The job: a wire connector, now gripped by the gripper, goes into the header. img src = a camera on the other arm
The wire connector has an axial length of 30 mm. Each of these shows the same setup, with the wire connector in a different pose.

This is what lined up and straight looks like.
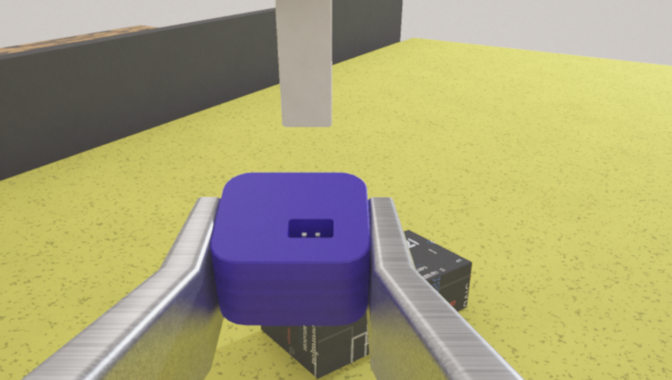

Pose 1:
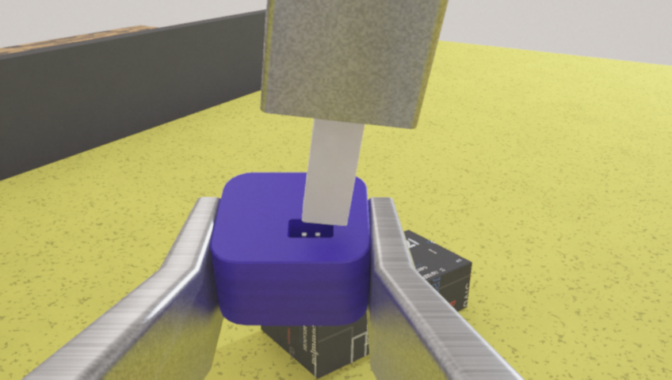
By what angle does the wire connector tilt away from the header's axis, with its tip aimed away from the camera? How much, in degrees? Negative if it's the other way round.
1

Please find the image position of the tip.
(324,216)

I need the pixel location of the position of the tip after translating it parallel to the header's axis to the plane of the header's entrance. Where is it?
(324,232)

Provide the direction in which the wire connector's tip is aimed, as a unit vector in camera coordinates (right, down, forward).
[-0.13, 0.80, 0.59]

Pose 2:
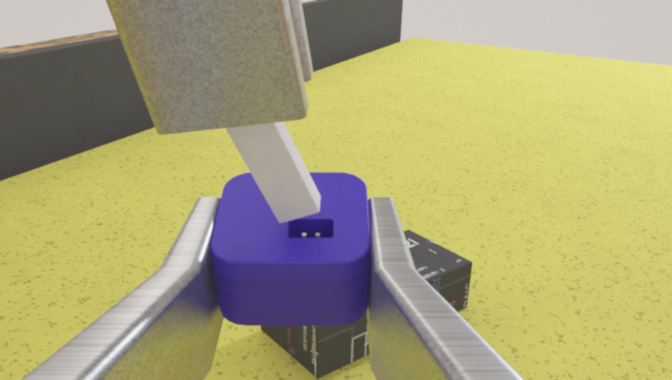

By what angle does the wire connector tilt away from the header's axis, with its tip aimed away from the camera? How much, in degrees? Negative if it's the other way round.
0

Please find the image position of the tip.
(300,210)

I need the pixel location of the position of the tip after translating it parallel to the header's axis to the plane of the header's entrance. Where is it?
(301,224)

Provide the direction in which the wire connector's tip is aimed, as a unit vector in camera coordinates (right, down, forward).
[0.36, 0.74, 0.57]

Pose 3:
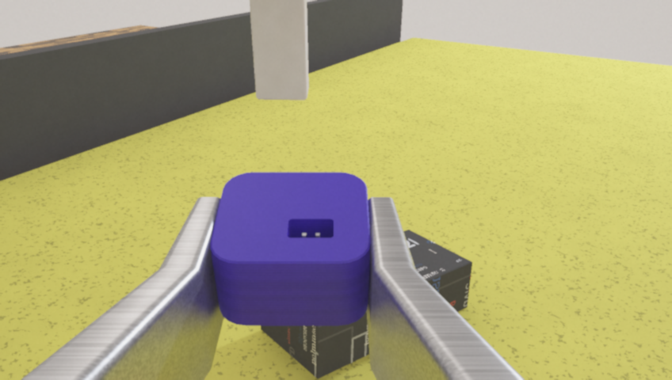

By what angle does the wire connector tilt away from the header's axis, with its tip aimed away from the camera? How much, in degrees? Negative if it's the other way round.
-3

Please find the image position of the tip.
(282,93)

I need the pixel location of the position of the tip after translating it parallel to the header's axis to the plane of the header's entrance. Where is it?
(290,226)

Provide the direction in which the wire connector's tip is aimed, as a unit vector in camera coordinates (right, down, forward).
[0.00, 0.84, 0.55]
